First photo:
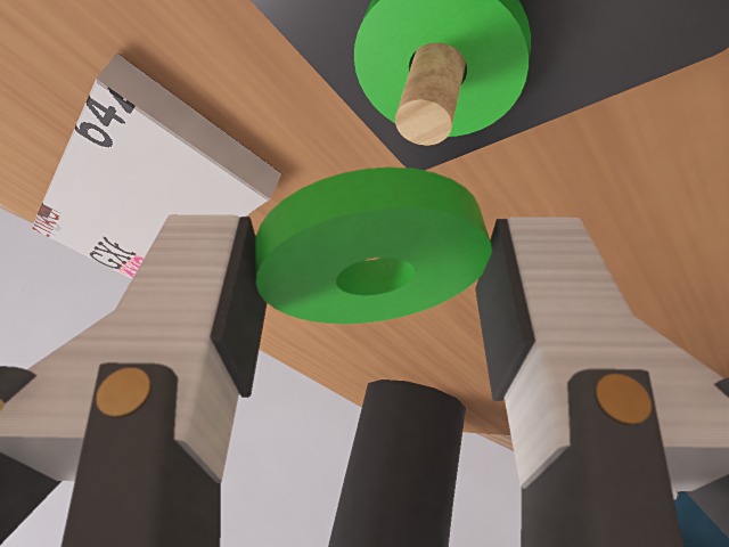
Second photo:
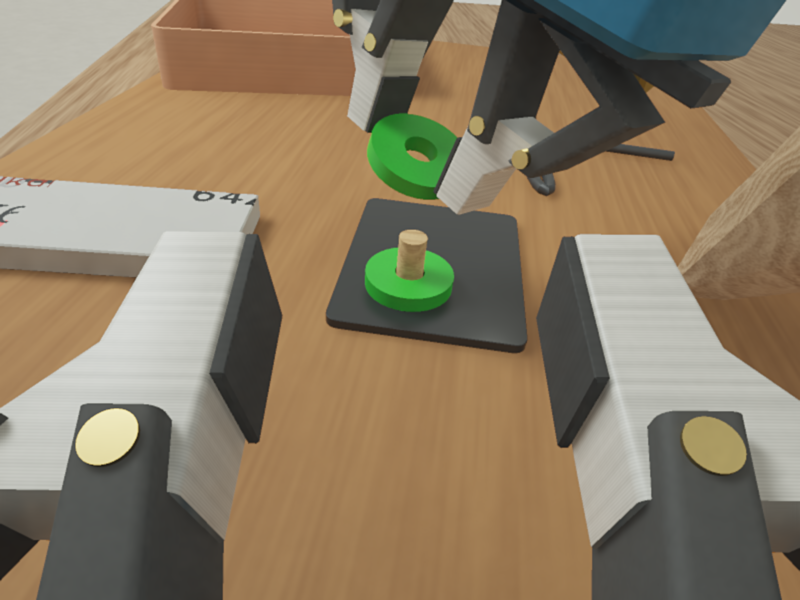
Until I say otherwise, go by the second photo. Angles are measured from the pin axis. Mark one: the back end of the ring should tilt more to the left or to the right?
left
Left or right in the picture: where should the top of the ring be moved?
Left
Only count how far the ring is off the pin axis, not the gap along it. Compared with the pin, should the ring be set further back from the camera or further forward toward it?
Further forward
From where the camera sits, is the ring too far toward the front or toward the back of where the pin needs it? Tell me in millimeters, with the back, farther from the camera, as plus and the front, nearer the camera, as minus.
+2.4 mm
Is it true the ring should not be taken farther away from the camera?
Yes
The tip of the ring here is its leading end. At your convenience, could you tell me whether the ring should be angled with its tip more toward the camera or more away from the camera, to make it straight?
Toward
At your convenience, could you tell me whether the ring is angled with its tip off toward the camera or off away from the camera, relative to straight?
Away
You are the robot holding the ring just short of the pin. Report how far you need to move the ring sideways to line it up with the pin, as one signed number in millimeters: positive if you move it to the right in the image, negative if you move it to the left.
+1.8 mm
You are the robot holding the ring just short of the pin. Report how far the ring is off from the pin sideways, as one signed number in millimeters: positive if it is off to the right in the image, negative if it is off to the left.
-1.8 mm
